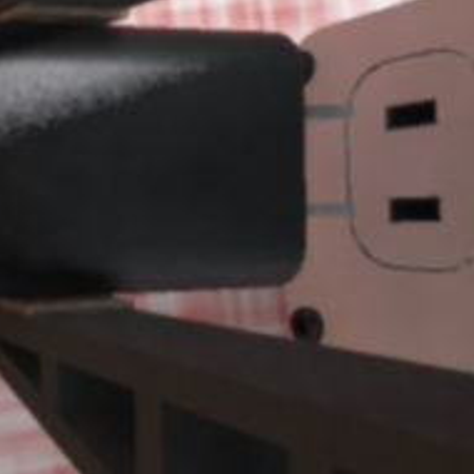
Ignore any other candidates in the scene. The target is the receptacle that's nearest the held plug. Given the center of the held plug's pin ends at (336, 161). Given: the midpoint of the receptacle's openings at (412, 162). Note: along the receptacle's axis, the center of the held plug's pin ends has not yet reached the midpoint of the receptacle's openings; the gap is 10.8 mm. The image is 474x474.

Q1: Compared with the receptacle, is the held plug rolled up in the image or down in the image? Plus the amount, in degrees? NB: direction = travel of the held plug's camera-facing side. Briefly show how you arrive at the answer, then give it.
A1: Across its leading end, its midline runs from (335, 108) to (336, 214)
Matched to the receptacle, that would run from (333, 108) to (338, 214)
So it's rolled about 2° down in the image
Final answer: 2° down
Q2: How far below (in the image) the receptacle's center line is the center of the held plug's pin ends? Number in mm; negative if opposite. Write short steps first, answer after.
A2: Leading end at (336, 161), receptacle at (412, 162)
Gap along the axis ≈ 10.8 mm
Pushed straight in, it lands at (408, 161)
Its miss has a component of 1.4 px up in the image
Scale that way ≈ 7.44 px/mm
Offset = 1.4 / 7.44 = 0.2 mm
Final answer: -0.2
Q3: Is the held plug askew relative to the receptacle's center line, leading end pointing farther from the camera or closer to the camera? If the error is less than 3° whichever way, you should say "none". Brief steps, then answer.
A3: If it were straight, the held plug would be seen about 50° from end-on
It's seen about 45° from end-on
Its tail end leans 50 - 45 = 5° closer to the camera, so its leading end points farther from the camera
Final answer: Farther
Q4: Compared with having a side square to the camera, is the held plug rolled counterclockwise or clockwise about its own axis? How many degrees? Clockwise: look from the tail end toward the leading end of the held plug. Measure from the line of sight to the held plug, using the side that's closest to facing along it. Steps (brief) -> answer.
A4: Across its leading end, its midline runs from (335, 108) to (336, 214)
Square to the camera, that would run from (336, 107) to (335, 214)
So it's rolled about 2° counterclockwise
Final answer: 2° counterclockwise
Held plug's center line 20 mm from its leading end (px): (206, 162)
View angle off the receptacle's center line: 47°
